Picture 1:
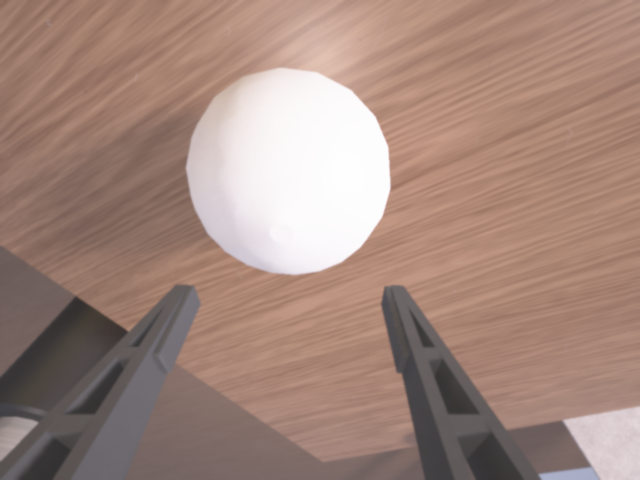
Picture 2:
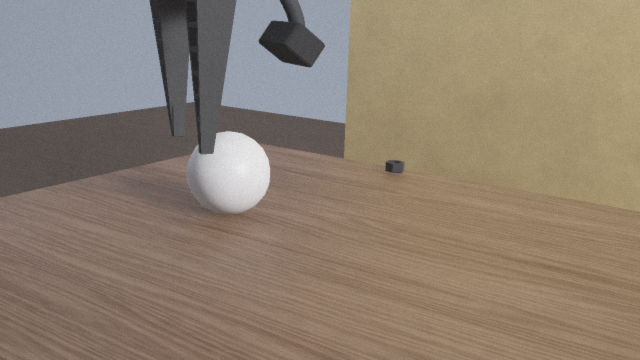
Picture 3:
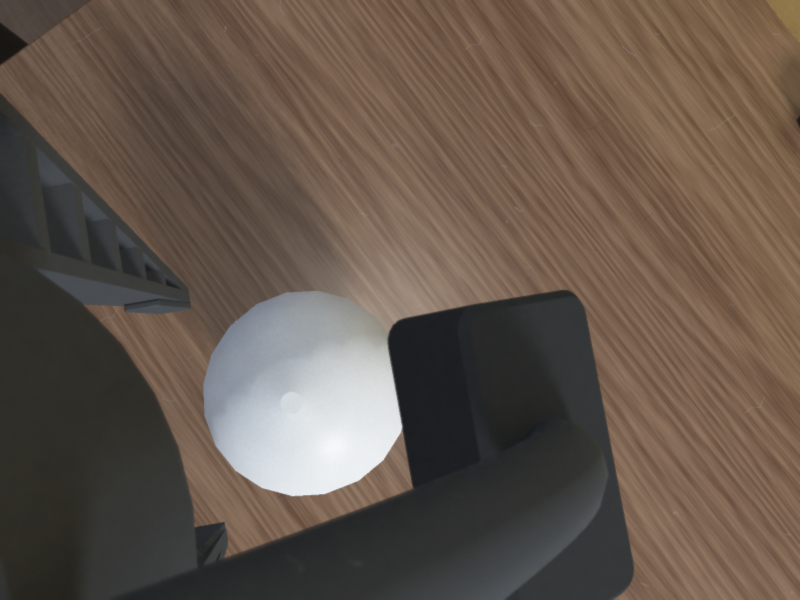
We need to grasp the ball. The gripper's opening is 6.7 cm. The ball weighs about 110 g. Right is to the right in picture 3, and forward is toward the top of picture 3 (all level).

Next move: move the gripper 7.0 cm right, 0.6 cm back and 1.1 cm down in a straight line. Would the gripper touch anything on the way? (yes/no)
yes
